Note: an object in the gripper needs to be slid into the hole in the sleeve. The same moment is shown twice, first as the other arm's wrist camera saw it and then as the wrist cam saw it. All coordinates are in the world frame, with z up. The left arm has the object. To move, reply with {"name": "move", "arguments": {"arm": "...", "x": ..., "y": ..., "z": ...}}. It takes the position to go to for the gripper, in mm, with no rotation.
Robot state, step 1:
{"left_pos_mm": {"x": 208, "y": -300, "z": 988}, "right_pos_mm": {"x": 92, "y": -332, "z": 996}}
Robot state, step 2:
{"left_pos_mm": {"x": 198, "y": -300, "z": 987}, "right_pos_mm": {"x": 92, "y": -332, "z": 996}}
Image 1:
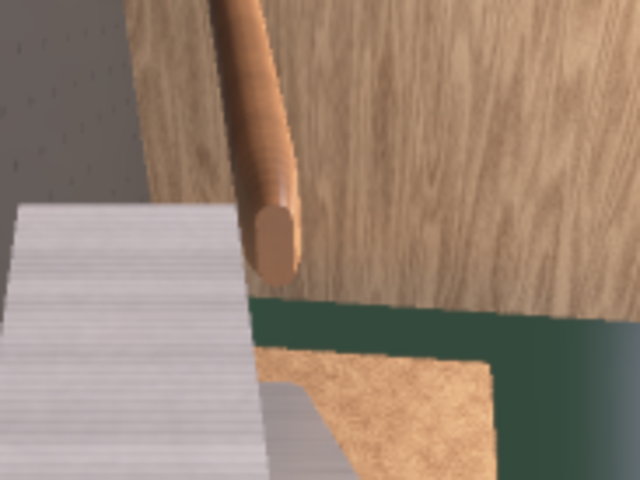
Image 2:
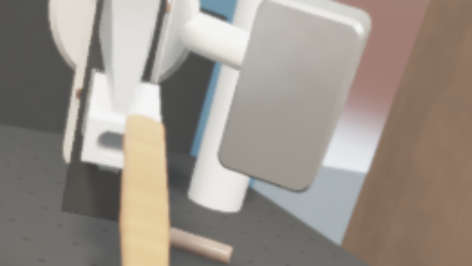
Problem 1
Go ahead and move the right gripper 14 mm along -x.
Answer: {"name": "move", "arguments": {"arm": "right", "x": 78, "y": -332, "z": 996}}
